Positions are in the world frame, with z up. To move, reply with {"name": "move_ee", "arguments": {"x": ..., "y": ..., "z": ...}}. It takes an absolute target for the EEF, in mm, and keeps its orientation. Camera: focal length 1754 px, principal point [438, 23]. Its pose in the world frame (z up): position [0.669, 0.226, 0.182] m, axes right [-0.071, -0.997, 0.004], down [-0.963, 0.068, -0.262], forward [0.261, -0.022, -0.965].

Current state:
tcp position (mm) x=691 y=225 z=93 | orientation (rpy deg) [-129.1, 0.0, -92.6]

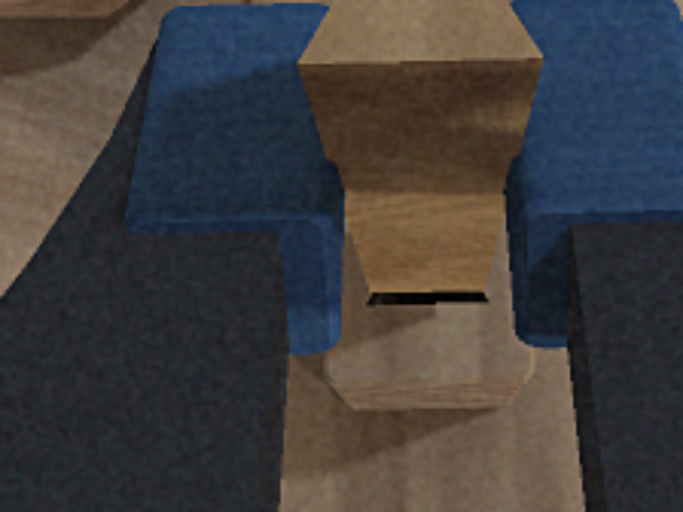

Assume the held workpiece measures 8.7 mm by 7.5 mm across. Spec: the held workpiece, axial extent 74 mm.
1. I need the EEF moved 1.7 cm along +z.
{"name": "move_ee", "arguments": {"x": 691, "y": 225, "z": 110}}
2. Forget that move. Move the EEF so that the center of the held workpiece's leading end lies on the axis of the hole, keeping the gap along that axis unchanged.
{"name": "move_ee", "arguments": {"x": 691, "y": 225, "z": 93}}
